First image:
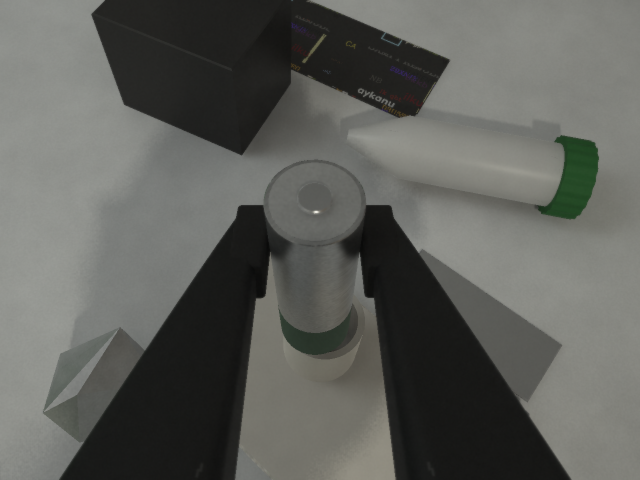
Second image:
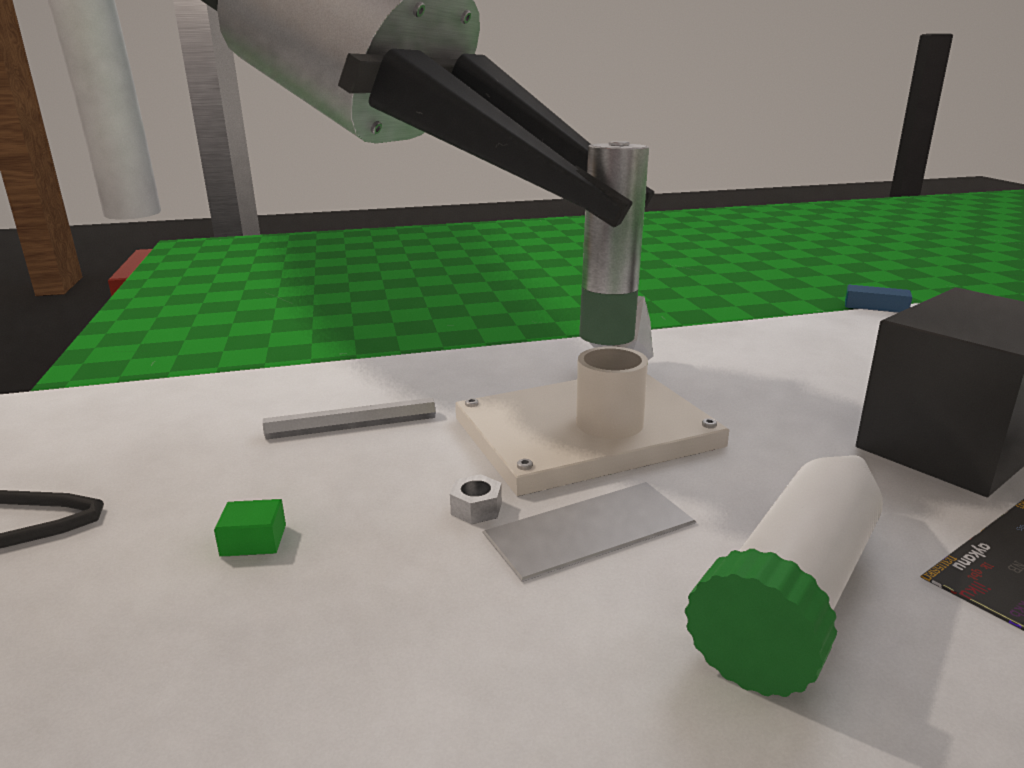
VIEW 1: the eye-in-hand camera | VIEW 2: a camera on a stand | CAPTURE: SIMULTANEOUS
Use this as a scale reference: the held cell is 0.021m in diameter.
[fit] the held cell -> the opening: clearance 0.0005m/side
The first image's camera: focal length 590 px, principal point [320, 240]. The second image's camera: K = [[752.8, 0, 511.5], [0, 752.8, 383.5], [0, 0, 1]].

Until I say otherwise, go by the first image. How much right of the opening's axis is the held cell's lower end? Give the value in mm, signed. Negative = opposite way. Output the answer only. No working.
-2.7
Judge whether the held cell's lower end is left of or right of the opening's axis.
Left
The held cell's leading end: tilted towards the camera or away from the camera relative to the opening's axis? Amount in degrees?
0°
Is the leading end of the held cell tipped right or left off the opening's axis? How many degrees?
2° right
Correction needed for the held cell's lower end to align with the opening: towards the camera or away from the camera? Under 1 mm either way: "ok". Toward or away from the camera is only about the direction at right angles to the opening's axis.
Away
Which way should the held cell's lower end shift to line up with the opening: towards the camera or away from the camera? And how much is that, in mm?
4.1 mm away
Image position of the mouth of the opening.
[324, 319]
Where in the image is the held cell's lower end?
[315, 322]
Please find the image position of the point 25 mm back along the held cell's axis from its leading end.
[315, 289]
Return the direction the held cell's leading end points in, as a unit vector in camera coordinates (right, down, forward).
[-0.01, 0.48, 0.88]
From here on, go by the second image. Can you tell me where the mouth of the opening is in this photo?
[612, 359]
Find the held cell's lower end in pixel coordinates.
[606, 336]
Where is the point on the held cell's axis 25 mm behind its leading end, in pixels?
[610, 272]
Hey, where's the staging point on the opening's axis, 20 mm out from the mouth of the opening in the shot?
[615, 308]
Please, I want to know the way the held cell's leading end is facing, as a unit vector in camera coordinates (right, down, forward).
[-0.01, 0.93, 0.38]
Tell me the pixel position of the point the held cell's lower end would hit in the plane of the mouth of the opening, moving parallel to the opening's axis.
[606, 354]
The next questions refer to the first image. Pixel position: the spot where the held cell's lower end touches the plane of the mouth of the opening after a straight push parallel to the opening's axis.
[314, 330]
